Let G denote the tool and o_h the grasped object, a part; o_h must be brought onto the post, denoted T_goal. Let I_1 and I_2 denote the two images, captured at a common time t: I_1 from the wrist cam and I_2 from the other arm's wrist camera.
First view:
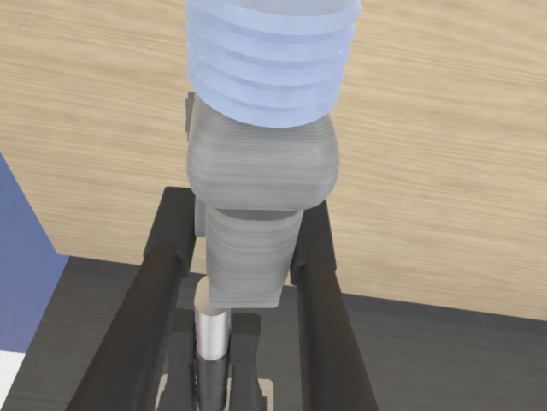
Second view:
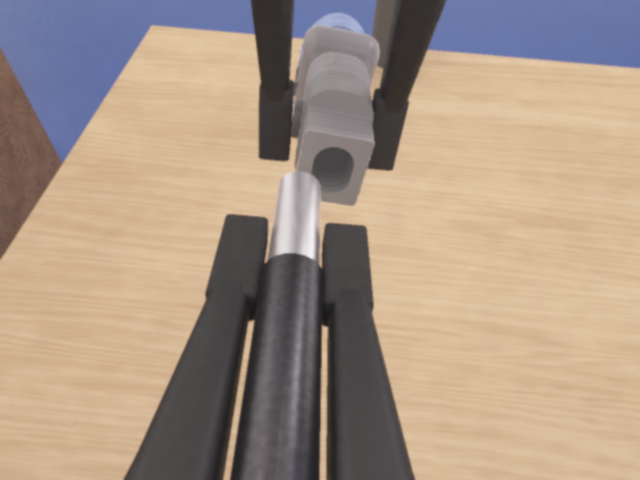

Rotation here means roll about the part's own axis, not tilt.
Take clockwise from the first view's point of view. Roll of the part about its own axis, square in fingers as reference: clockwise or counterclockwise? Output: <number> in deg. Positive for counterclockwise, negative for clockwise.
5
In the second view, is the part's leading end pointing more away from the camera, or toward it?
Toward
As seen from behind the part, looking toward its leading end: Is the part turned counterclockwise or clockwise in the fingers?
Counterclockwise
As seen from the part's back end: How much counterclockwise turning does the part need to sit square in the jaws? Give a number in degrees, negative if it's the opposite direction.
-5
